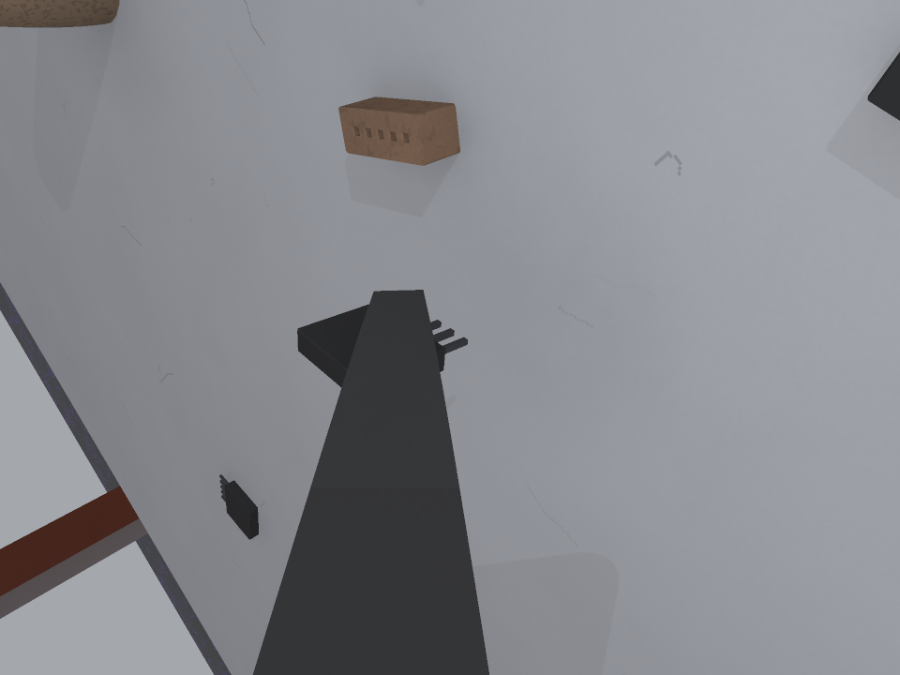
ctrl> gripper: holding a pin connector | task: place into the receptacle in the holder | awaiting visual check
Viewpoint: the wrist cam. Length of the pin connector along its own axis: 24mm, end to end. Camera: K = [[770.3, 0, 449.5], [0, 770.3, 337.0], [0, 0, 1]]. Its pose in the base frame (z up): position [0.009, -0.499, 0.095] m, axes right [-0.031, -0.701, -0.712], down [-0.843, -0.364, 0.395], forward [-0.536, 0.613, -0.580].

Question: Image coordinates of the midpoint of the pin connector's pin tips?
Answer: x=439, y=323
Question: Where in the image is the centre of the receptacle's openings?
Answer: x=380, y=135
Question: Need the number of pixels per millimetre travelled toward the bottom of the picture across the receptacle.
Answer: 5.7
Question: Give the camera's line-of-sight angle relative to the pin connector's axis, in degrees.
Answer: 54.5
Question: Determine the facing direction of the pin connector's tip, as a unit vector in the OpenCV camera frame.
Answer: [0.75, -0.30, 0.59]
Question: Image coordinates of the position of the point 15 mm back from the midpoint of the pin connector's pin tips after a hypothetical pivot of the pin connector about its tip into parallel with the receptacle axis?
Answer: x=374, y=357
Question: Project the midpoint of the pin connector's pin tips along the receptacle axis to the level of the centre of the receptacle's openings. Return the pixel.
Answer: x=467, y=308
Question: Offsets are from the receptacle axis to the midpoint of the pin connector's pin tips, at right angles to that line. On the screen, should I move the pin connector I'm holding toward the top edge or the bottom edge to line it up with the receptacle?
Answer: top
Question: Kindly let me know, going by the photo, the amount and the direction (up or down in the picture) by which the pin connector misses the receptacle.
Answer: Down, 34.8 mm
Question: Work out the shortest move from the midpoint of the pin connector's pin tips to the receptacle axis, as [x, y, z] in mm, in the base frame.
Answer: [27.8, 21.2, 0.0]
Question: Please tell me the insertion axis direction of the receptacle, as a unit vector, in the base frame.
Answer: [0.00, 0.00, -1.00]
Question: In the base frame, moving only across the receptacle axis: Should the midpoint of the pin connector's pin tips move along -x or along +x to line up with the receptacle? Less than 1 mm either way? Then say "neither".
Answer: +x
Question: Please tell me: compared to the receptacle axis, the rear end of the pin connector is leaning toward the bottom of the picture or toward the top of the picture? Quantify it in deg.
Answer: 5.8° up
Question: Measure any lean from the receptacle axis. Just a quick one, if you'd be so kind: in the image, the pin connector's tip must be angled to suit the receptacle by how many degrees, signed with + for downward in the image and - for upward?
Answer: -5.8°
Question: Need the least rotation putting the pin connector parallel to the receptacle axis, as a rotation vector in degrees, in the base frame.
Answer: [3, -5, 0]
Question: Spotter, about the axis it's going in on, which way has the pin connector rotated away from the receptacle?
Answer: Clockwise
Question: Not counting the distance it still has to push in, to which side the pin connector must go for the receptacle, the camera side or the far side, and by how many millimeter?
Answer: To the far side, 4.1 mm.
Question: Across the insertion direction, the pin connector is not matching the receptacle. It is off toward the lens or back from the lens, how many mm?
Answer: Toward the lens, 4.1 mm.
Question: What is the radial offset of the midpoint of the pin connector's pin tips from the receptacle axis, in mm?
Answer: 35.0
